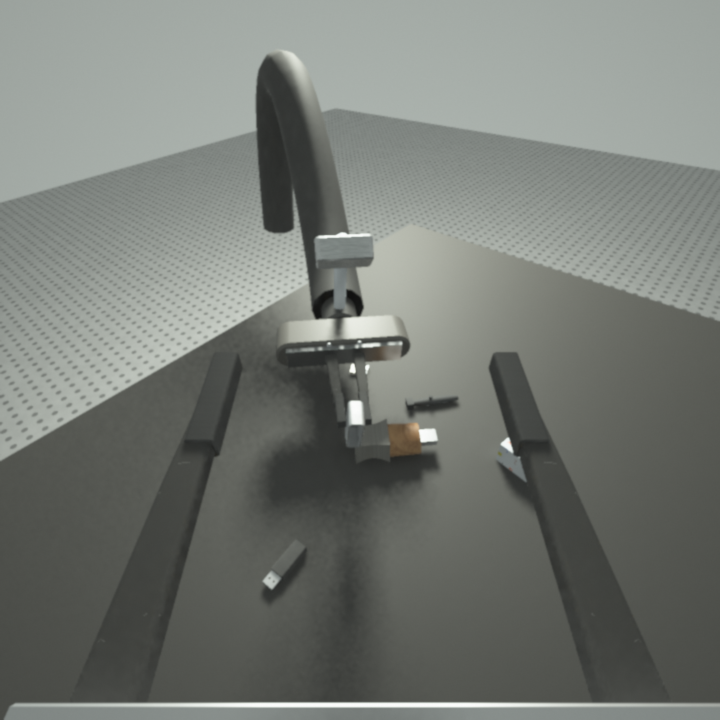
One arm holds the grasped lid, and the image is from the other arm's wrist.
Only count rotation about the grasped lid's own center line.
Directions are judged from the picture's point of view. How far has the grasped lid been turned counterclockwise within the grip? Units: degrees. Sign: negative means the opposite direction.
-5
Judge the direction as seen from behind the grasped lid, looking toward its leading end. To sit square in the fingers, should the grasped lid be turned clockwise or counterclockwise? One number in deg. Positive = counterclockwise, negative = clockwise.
-5
